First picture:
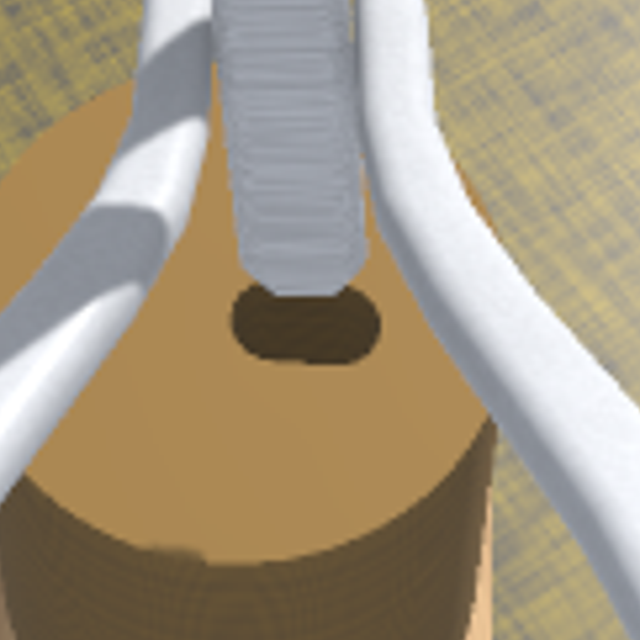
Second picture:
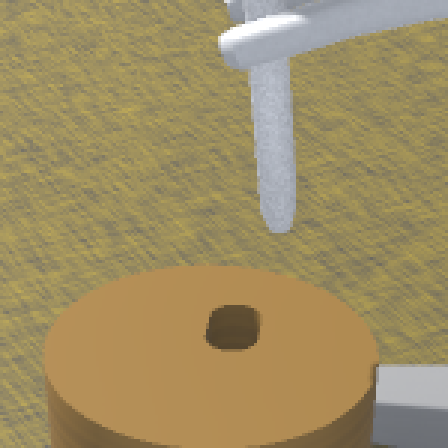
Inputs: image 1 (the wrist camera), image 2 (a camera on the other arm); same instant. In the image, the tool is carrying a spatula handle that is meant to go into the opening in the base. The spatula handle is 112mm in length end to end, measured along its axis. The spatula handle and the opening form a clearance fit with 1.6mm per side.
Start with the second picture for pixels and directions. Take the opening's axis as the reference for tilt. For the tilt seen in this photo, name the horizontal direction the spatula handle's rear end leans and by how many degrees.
Left, 5.2°

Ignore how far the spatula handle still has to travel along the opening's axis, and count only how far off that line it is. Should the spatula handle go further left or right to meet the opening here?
left

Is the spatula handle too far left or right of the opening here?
right

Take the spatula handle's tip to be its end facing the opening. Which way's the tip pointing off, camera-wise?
Away from the camera.
